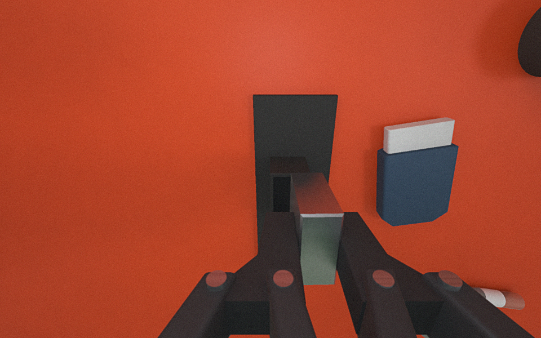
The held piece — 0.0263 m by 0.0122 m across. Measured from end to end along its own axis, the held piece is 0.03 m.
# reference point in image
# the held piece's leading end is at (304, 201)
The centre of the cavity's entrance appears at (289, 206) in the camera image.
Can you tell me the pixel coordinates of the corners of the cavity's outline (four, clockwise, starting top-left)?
(273, 176), (307, 176), (303, 232), (273, 232)

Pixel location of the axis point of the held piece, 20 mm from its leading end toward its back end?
(313, 231)

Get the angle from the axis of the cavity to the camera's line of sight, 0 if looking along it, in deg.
34

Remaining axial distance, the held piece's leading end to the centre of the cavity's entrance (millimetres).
1.8 mm

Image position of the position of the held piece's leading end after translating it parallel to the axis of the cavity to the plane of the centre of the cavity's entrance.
(304, 199)

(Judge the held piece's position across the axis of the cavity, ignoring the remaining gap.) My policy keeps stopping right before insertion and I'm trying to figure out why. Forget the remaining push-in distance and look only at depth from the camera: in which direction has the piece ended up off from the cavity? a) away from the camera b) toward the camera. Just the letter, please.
b

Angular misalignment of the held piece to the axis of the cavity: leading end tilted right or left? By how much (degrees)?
2° left

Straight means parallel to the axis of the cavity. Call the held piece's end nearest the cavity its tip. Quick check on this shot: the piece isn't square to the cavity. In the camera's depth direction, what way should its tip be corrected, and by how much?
Toward the camera, 3°

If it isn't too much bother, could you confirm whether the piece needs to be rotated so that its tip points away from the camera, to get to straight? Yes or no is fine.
No

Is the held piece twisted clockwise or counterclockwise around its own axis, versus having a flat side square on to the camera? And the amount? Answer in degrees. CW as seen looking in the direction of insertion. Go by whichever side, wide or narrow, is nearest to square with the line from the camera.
17° clockwise
